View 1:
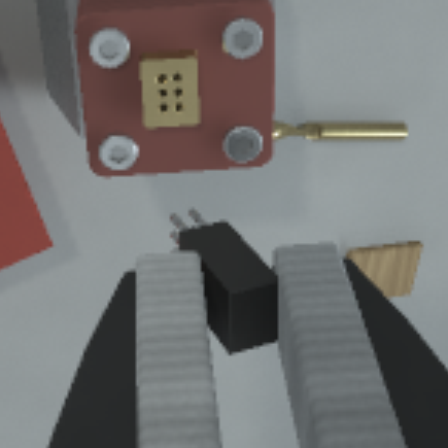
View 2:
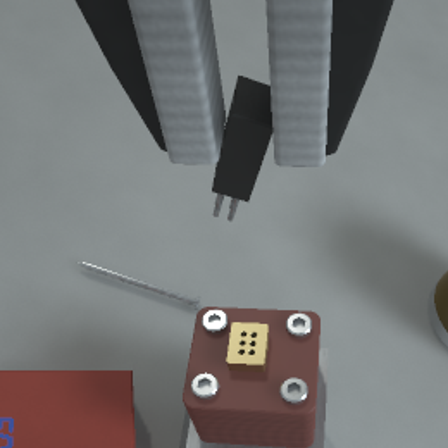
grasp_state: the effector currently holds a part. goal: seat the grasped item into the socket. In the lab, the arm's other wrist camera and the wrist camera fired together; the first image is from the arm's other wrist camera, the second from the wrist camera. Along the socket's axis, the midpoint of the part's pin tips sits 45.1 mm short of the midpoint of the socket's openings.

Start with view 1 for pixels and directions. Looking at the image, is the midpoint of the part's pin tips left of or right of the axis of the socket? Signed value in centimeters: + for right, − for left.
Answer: 0.00

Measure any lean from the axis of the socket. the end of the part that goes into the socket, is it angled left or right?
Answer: left

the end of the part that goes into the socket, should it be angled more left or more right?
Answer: right

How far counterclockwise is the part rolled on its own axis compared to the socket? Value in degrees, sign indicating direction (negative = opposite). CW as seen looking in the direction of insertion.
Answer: 0
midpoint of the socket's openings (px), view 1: (170, 93)
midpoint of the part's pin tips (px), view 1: (183, 231)
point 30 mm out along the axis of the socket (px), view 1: (178, 177)
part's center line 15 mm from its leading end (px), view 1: (232, 290)
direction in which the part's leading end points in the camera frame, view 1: [-0.33, -0.51, 0.80]
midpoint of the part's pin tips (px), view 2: (224, 206)
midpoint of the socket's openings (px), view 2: (247, 343)
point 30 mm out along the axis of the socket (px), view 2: (234, 263)
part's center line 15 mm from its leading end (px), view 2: (245, 135)
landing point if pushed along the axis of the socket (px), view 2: (247, 343)
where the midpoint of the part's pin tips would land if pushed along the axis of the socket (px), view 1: (170, 93)
